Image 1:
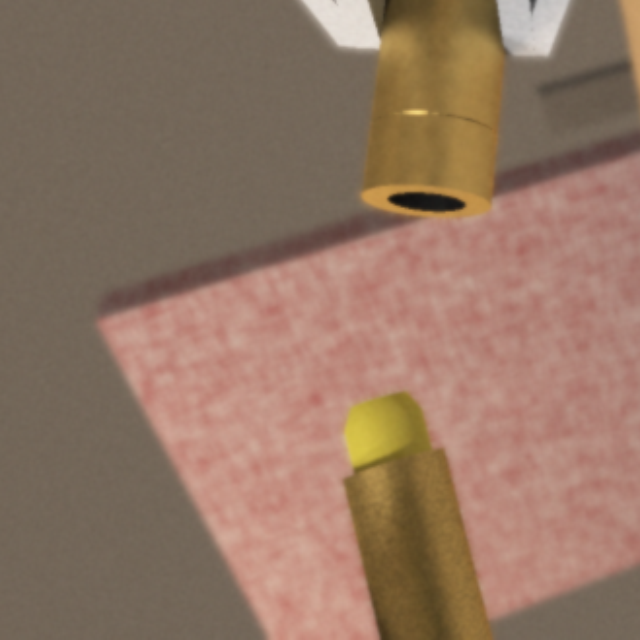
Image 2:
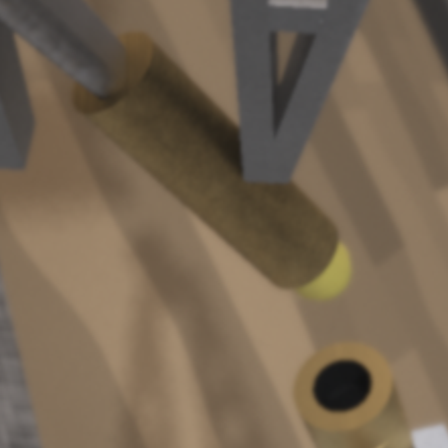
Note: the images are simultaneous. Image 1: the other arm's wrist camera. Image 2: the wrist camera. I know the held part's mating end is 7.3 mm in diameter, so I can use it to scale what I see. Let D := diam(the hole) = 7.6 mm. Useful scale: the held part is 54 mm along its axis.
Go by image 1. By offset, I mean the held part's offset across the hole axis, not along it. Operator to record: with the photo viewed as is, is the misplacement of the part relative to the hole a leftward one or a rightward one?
Leftward
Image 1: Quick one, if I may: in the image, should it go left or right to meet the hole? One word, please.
right
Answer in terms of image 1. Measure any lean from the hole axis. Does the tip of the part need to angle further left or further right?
Further right
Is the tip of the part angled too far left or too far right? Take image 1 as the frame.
Too far left
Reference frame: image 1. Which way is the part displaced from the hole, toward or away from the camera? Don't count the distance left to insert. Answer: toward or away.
away
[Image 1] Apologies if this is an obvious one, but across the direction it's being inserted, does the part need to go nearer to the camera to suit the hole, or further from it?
nearer
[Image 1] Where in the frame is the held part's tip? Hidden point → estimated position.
(378, 399)
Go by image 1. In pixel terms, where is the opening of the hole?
(427, 202)
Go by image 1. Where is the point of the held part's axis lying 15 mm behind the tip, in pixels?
(418, 561)
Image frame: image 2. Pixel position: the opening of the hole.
(342, 385)
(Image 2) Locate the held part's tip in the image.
(330, 279)
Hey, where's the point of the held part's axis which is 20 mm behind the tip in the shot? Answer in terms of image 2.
(226, 180)
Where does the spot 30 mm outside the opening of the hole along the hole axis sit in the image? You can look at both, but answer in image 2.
(284, 240)
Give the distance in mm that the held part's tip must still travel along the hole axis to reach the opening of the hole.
18.7 mm
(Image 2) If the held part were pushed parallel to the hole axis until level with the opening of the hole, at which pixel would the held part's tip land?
(362, 365)
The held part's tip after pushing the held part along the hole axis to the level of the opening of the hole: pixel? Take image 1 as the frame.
(400, 206)
